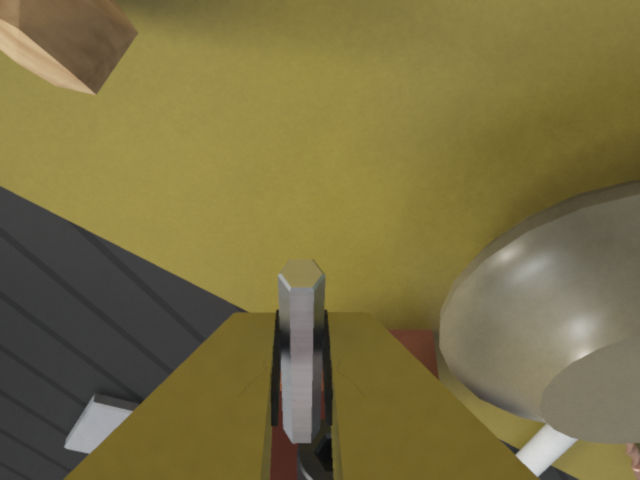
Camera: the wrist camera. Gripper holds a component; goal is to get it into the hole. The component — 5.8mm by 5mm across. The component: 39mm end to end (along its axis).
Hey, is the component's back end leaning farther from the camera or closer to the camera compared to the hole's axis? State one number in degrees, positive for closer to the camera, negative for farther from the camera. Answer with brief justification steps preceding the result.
Tip at (301,429)
30 mm back along its center line: (301,318)
If it were straight, that would be at (301,318)
The difference has a component of 0.0 px farther from the camera
At about 6.29 px/mm, that's 0.0 / 6.29 = 0.0 mm
Its back end leans asin(0.0 / 30) = 0° that way
Answer: 0
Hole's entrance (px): (337,452)
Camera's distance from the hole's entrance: 13.4 cm
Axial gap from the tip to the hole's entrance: 7.2 mm
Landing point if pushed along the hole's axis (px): (301,450)
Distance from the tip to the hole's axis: 5.9 mm
